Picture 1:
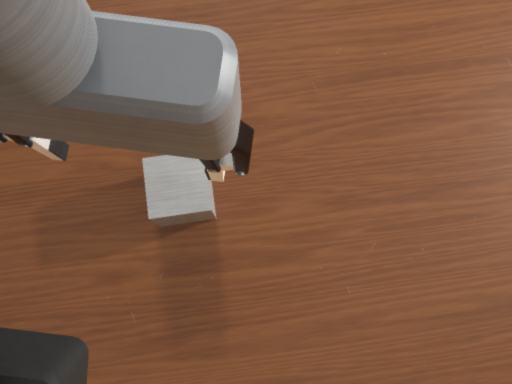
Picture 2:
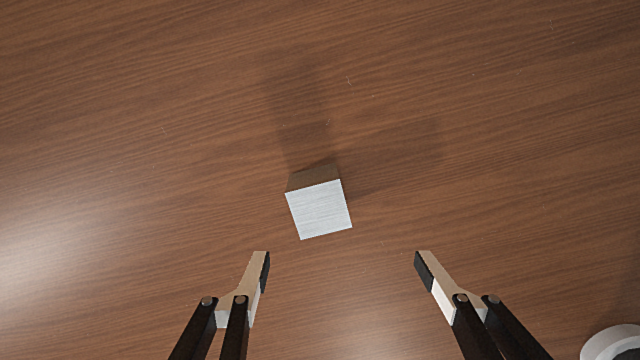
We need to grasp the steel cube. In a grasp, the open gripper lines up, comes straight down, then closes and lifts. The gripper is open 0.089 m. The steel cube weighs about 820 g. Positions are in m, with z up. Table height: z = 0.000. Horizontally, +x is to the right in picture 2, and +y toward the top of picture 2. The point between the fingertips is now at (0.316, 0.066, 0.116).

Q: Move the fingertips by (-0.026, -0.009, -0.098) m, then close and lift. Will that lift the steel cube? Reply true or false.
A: true
